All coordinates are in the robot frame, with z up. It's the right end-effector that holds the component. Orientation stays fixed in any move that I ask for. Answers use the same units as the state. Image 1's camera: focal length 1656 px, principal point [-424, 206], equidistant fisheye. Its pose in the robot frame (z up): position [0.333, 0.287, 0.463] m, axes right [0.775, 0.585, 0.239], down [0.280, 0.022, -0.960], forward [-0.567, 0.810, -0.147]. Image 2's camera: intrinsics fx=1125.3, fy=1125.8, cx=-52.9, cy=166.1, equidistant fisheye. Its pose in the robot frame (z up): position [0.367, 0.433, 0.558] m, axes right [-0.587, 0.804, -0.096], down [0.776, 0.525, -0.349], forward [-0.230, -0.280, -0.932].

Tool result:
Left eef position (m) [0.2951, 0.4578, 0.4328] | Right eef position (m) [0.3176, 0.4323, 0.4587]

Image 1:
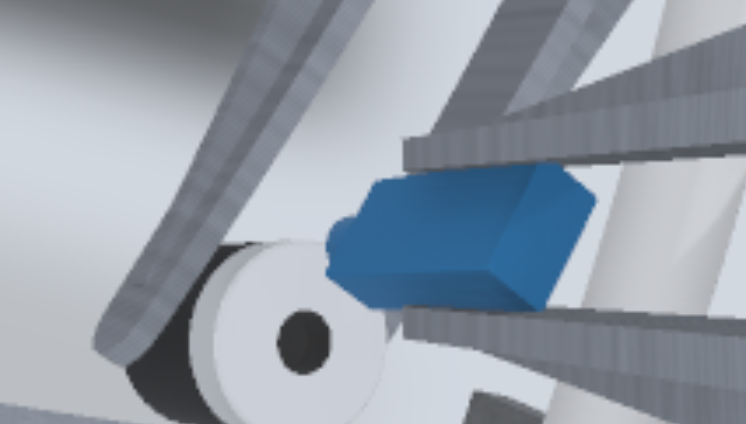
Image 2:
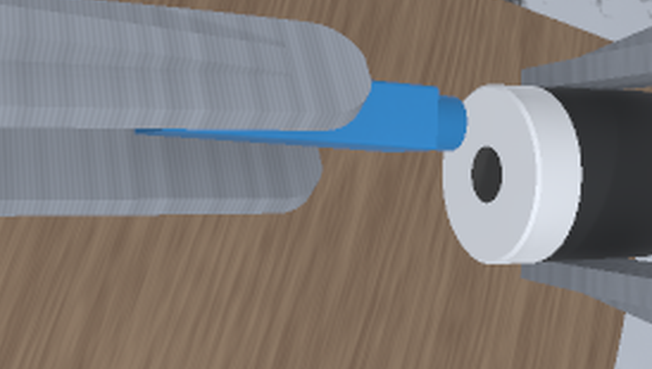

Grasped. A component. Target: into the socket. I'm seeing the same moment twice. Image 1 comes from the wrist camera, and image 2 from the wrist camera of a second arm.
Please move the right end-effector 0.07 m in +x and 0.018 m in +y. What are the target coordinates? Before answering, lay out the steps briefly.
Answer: Now at [0.3176, 0.4323, 0.4587]
Move by [0.0700, 0.0180, 0.0000]
x: 0.3176 + 0.0700 = 0.3876
y: 0.4323 + 0.0180 = 0.4503
z: 0.4587 + 0.0000 = 0.4587
So: [0.3876, 0.4503, 0.4587]
